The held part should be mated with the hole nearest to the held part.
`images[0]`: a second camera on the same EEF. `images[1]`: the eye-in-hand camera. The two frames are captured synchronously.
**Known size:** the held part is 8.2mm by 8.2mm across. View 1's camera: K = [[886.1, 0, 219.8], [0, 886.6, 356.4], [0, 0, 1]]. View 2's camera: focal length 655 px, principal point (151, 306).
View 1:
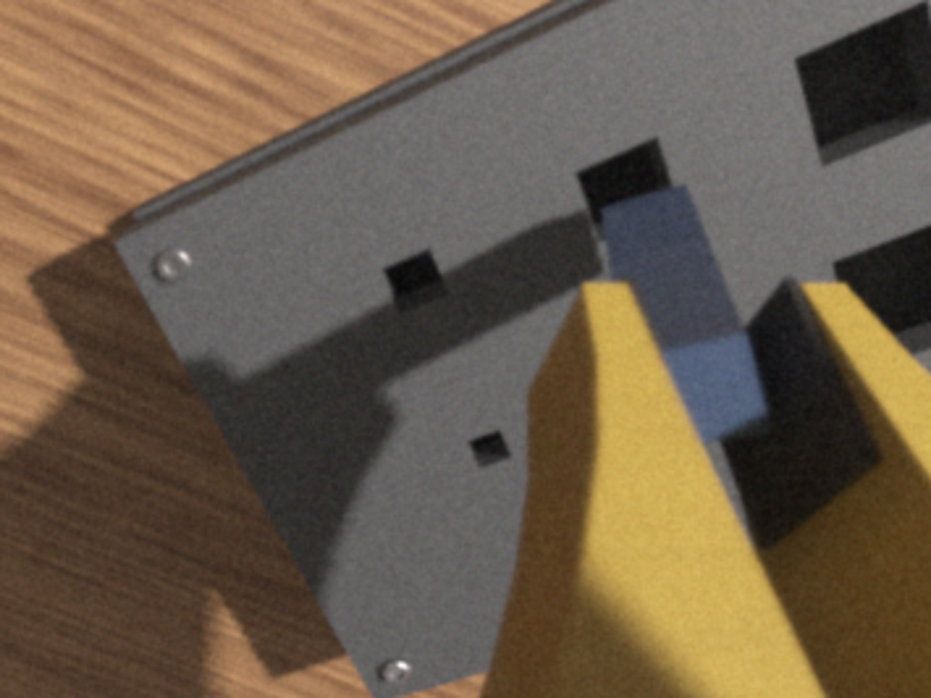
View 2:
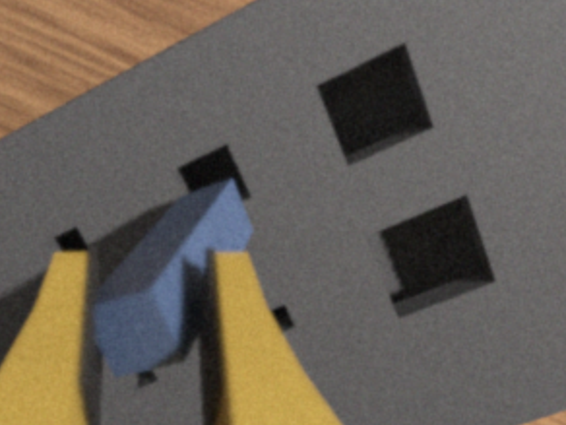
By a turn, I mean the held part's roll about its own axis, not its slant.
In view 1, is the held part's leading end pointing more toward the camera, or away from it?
Away

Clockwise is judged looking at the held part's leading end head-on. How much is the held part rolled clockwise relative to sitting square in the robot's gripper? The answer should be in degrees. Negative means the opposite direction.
25.4

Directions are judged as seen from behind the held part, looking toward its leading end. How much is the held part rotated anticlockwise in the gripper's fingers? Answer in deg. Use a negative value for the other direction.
25.4

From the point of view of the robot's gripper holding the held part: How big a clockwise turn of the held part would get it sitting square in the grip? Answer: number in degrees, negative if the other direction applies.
25.4

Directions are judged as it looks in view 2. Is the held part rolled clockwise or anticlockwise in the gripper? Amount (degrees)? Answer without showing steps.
Anticlockwise, 25.4°
